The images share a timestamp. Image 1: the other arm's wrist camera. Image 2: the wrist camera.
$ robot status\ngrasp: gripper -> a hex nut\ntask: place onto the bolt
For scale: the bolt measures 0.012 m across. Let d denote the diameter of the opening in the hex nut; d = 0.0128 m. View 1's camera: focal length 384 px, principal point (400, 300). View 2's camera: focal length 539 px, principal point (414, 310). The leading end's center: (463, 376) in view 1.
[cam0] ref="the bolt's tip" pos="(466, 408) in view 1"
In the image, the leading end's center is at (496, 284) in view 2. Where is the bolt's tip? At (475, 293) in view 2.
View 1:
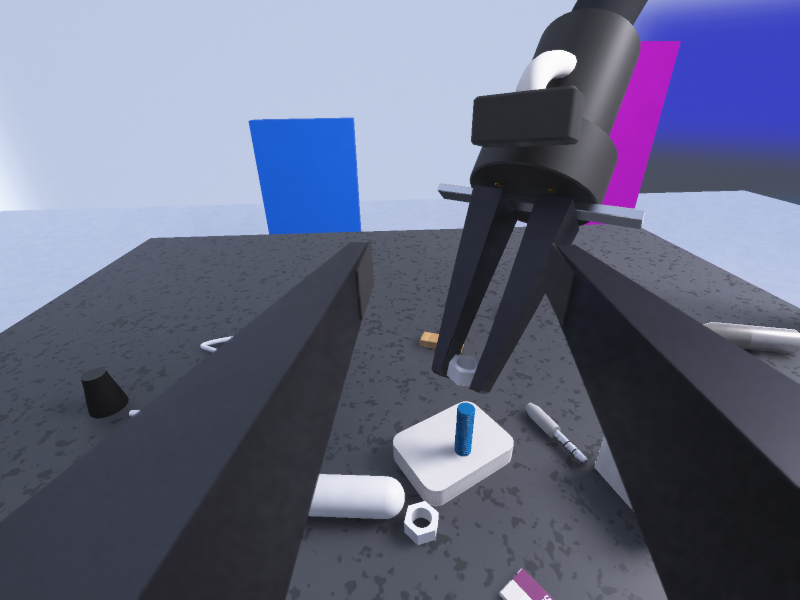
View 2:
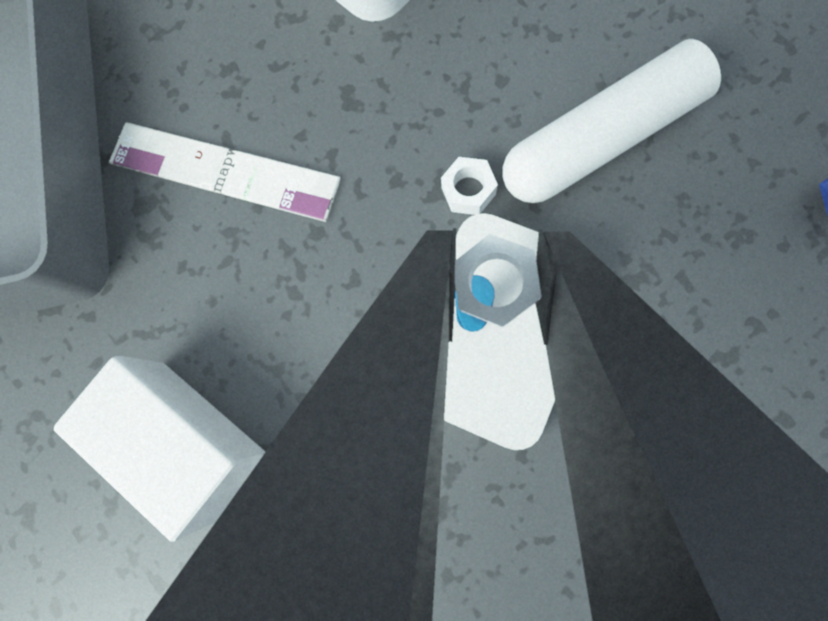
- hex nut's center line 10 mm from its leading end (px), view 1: (466, 364)
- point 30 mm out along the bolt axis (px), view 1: (469, 372)
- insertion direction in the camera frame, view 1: [0.02, 0.88, 0.47]
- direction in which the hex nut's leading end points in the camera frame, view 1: [-0.12, 0.90, 0.42]
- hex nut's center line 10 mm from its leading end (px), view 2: (496, 279)
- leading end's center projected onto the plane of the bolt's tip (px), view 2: (491, 301)
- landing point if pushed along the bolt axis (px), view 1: (461, 403)
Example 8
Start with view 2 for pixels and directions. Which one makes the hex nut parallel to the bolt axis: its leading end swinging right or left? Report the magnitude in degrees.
left, 4°
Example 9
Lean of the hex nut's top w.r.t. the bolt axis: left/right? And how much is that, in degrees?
left, 4°
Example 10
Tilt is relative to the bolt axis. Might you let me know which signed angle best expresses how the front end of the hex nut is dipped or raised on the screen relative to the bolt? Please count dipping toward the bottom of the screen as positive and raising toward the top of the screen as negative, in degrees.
-7°
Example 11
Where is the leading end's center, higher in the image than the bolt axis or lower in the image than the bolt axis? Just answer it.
lower
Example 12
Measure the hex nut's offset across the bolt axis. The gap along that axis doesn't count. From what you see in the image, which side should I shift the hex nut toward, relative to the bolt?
The left
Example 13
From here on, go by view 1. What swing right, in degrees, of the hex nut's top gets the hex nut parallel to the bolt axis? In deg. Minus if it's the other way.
-7
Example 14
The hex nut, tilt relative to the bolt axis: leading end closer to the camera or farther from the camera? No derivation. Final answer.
closer
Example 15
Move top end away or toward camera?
toward
